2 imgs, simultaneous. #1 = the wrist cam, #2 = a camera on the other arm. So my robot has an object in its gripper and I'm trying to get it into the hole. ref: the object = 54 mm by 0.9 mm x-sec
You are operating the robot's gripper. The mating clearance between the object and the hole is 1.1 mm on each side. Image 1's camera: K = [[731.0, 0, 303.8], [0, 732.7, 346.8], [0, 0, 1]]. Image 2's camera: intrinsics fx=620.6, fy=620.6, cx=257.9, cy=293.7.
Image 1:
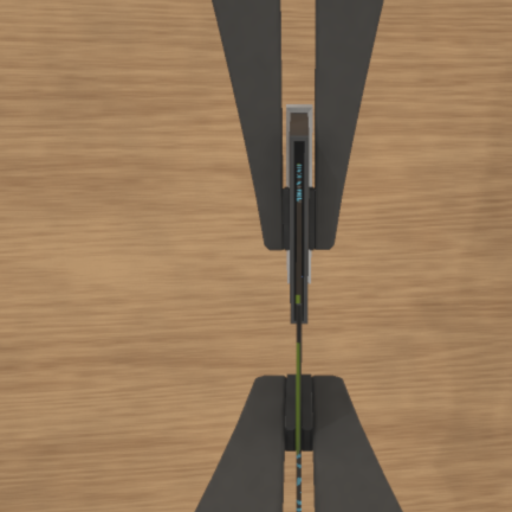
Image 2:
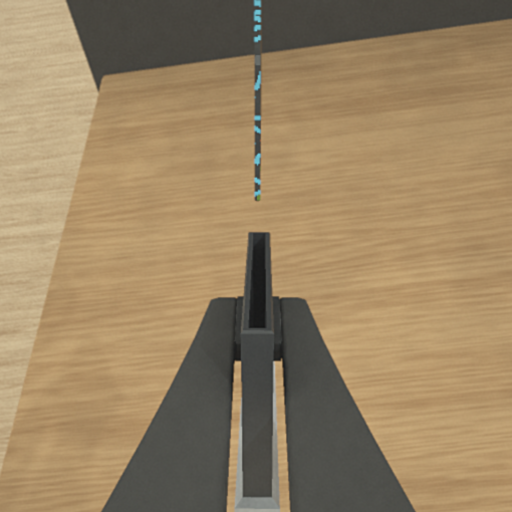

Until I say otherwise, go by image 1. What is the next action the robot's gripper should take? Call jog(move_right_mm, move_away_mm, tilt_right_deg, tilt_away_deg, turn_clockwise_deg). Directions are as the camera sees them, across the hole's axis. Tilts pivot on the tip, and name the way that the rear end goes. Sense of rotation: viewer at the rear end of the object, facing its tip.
jog(0.0, 0.0, 0, 0, 0)
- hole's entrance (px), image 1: (299, 236)
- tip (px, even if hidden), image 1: (299, 263)
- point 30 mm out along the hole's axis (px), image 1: (299, 274)
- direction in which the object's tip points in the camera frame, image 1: [-0.01, -0.47, 0.88]
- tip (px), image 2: (258, 168)
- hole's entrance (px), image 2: (258, 271)
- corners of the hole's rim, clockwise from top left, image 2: (253, 232), (265, 232), (266, 328), (248, 328)
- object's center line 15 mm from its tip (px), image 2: (258, 89)
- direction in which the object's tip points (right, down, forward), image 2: [0.00, 0.92, 0.38]
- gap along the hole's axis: 22.0 mm
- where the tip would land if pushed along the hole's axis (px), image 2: (258, 271)
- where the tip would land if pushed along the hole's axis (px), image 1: (299, 236)
